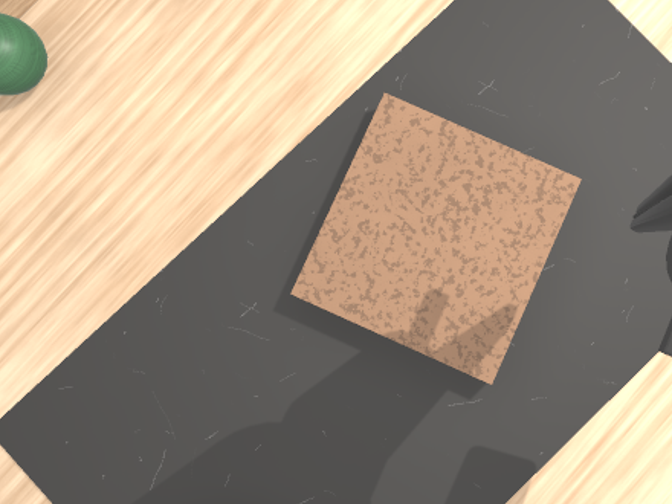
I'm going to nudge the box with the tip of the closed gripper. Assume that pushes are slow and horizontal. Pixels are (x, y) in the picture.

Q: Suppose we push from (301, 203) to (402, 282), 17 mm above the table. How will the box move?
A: It slides, and turns counterclockwise by about 25° (seen from above).
